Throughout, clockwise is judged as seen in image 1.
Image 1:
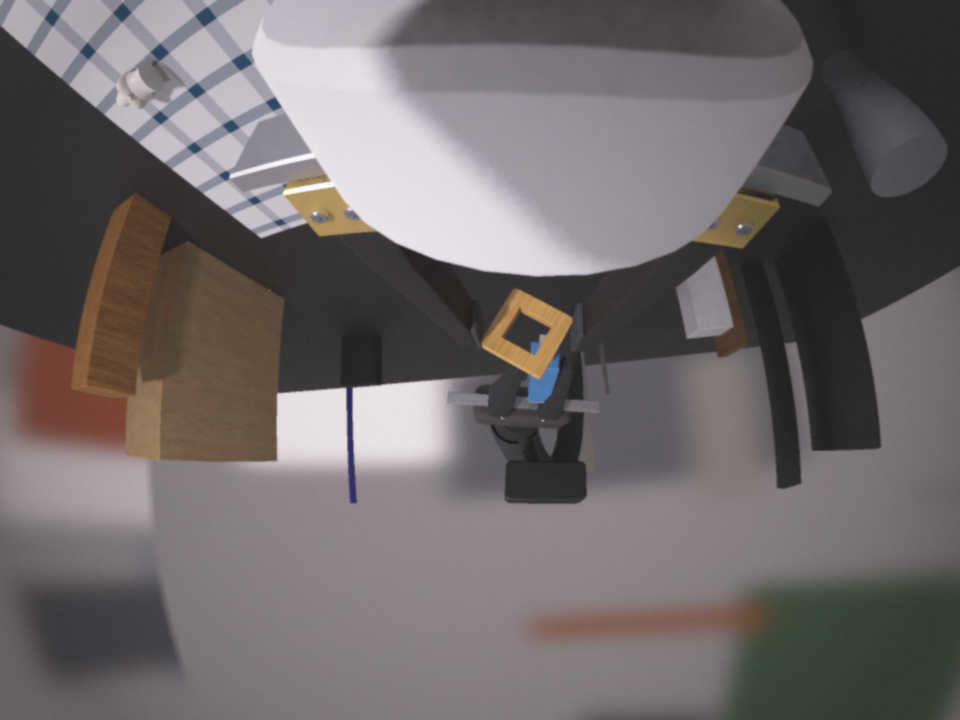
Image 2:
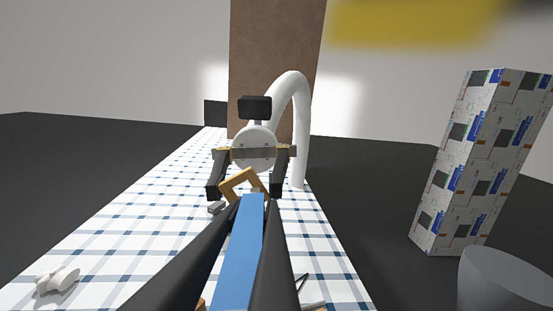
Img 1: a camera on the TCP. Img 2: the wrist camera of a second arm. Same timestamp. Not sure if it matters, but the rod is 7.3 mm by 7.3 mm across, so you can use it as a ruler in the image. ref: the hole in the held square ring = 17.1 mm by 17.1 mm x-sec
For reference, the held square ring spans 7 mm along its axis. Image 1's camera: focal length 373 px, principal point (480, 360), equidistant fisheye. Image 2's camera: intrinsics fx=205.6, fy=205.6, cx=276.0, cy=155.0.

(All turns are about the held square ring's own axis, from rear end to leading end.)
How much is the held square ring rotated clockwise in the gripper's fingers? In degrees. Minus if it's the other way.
28
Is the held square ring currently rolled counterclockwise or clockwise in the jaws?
Clockwise
